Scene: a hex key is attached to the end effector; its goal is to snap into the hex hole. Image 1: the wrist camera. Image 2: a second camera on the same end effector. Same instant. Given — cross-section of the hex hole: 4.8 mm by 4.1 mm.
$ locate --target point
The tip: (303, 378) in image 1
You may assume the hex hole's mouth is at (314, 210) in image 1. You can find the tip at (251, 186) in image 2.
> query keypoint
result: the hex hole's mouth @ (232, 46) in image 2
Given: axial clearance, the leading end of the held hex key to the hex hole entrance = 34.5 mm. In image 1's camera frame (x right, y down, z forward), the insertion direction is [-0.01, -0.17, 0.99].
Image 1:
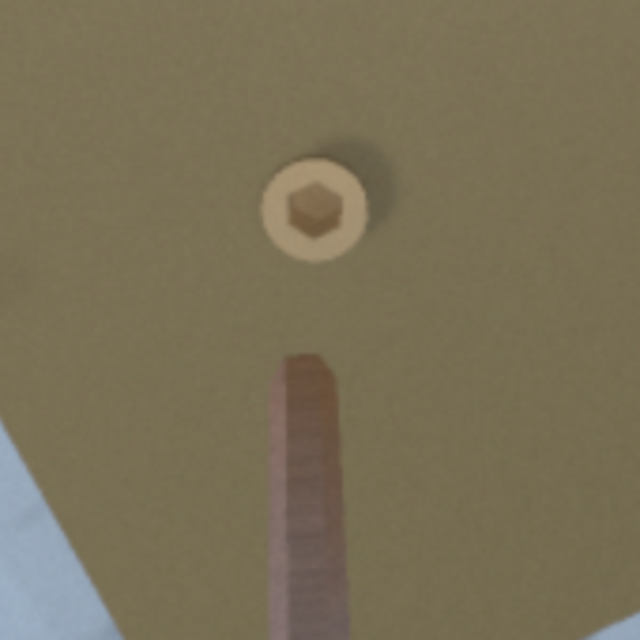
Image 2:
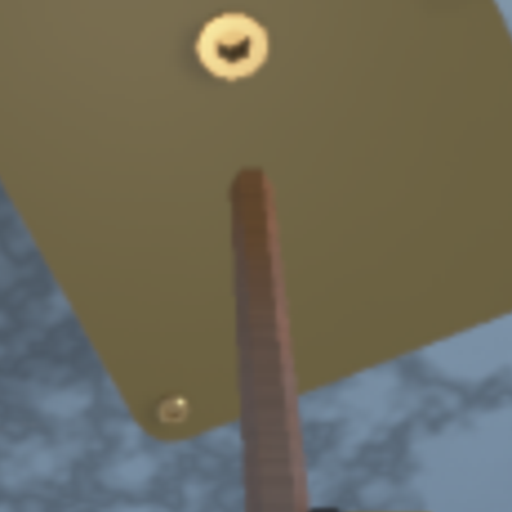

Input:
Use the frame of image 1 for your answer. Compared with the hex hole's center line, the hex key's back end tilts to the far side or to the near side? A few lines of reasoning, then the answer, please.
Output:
If it were straight, the hex key would be seen about 21° from end-on
It's seen about 28° from end-on
Its back end leans 28 - 21 = 7° to the far side, so its tip points to the near side
=> Far side
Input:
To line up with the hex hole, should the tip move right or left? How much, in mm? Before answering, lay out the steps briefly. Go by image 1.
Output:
Tip at (303, 378), hex hole at (314, 210)
Gap along the axis ≈ 34.5 mm
Pushed straight in, it lands at (326, 218)
Its miss has a component of 12.6 px right
Scale that way ≈ 12.98 px/mm
Offset = 12.6 / 12.98 = 1.0 mm
=> Left, 1.0 mm
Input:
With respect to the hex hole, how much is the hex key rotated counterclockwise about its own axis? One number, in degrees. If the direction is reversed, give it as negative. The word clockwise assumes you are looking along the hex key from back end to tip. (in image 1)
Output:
-24
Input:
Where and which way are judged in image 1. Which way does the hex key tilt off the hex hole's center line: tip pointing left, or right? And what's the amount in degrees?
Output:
Left, 5 degrees
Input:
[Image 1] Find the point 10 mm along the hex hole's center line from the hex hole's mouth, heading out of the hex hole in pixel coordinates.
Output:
(308, 250)
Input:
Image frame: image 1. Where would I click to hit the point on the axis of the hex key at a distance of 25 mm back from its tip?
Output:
(309, 599)
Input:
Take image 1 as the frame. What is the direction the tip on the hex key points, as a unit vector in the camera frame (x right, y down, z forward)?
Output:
[-0.07, -0.30, 0.95]
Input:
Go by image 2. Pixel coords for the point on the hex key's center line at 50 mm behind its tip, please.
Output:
(273, 456)
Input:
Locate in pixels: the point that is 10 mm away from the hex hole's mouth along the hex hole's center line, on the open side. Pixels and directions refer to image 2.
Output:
(239, 83)
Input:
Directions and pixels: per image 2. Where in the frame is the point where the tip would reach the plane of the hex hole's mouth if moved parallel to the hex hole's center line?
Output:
(225, 41)
